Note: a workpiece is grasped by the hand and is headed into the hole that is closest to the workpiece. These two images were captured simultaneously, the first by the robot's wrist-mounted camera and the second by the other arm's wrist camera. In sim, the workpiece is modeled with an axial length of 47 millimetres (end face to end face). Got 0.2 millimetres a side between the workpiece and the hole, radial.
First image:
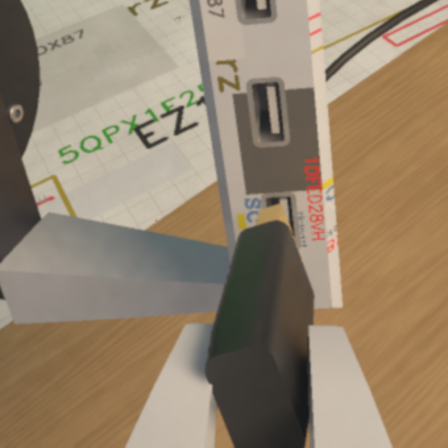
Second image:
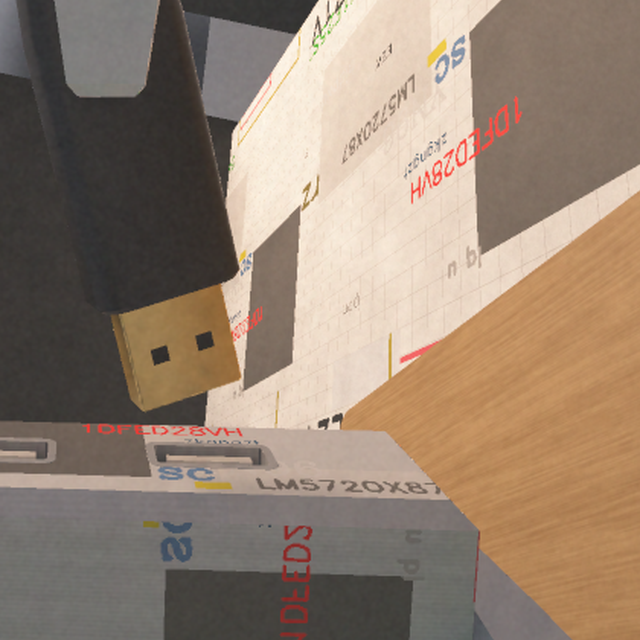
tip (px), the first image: [280, 235]
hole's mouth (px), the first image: [281, 222]
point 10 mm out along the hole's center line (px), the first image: [280, 257]
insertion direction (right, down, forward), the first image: [0.03, -0.42, 0.91]
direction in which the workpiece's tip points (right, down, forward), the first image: [0.09, -0.19, 0.98]
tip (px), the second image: [186, 390]
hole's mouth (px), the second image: [210, 455]
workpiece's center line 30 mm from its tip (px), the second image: [125, 131]
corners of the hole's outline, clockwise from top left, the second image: [153, 445], [260, 448], [270, 466], [157, 463]
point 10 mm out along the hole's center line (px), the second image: [213, 369]
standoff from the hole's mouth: 7.4 mm
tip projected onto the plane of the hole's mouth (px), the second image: [184, 453]
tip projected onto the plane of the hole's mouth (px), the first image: [281, 210]
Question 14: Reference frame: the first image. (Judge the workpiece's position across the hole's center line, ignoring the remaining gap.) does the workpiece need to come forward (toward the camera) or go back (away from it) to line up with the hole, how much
back, 2.9 mm
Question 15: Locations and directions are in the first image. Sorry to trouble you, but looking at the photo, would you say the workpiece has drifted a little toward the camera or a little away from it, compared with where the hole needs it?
toward
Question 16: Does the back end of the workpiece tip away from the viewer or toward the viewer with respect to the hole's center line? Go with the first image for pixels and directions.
toward
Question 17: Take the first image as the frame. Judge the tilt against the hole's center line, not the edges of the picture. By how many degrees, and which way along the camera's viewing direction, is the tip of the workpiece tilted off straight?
14° away from the camera
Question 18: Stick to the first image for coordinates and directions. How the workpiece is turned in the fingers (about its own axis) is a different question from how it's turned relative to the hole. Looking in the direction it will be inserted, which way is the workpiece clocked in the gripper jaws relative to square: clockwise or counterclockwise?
Counterclockwise
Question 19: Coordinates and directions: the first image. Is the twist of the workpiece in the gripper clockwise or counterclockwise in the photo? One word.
counterclockwise
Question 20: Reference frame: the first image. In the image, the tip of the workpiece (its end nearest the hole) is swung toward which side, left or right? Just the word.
right
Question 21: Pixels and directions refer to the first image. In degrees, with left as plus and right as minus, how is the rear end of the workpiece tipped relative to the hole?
+4°
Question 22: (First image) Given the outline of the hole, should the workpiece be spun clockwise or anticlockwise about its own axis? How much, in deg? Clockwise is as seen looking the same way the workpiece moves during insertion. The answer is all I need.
clockwise, 15 degrees
